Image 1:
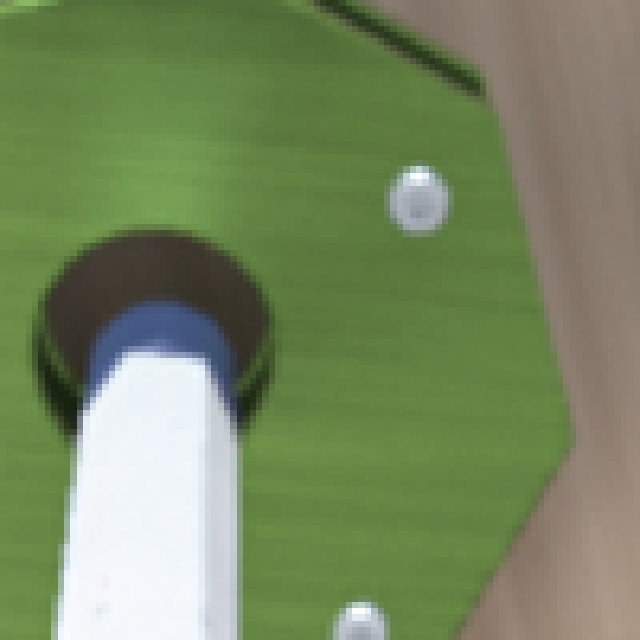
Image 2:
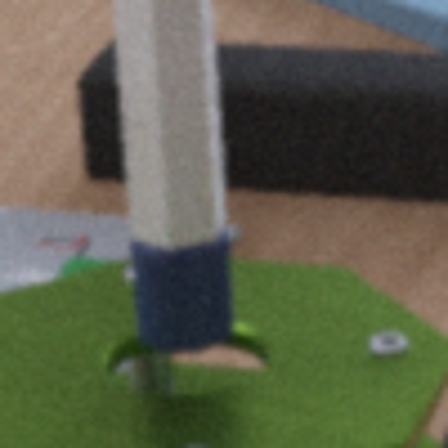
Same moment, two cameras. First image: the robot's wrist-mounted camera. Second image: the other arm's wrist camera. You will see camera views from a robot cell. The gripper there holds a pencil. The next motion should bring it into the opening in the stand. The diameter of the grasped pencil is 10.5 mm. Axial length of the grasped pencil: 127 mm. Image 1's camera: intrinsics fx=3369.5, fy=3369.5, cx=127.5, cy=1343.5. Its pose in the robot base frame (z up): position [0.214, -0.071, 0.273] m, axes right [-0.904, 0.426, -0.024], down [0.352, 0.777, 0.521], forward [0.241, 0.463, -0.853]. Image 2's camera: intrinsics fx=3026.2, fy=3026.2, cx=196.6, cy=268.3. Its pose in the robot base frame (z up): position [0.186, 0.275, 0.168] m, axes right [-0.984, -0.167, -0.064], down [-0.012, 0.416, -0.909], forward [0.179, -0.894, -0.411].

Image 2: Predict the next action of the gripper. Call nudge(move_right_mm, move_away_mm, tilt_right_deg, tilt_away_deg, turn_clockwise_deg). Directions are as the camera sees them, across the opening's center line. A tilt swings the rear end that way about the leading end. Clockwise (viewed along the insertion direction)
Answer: nudge(-0.2, 0.8, 0, 0, 0)
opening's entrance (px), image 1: (154, 355)
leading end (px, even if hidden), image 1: (162, 373)
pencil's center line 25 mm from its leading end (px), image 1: (156, 477)
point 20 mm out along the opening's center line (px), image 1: (149, 434)
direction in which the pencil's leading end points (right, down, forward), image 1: [0.02, -0.52, 0.85]
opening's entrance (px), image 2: (186, 356)
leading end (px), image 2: (186, 336)
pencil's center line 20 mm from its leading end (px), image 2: (174, 164)
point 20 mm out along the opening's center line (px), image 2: (174, 185)
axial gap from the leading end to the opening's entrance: 2.7 mm
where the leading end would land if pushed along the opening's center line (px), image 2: (188, 359)
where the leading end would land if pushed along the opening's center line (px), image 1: (162, 362)
